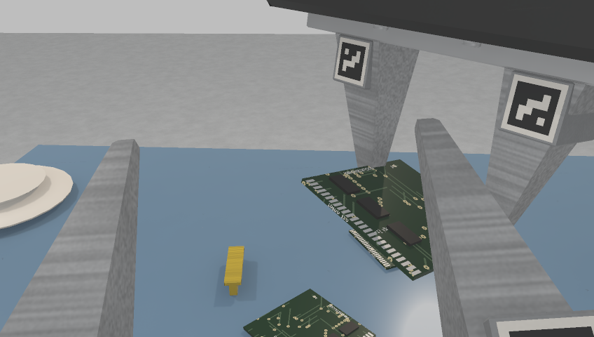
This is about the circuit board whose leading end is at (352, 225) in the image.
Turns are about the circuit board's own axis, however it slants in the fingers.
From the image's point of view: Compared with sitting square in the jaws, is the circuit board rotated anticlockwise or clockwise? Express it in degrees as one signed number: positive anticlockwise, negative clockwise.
-13.8
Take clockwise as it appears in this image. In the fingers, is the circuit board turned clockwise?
yes
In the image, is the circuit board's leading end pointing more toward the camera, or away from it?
toward
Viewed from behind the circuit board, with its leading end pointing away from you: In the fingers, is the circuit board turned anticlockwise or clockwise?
anticlockwise
